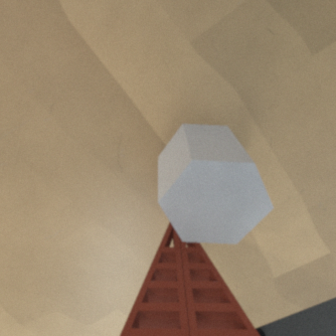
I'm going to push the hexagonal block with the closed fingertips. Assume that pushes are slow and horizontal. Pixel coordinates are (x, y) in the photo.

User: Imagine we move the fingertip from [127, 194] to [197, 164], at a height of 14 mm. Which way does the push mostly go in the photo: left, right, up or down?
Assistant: right

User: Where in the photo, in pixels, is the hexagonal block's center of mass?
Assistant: [207, 178]

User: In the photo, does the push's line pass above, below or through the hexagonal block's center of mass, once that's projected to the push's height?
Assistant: Above it

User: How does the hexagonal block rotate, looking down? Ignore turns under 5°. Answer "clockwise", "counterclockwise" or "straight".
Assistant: clockwise
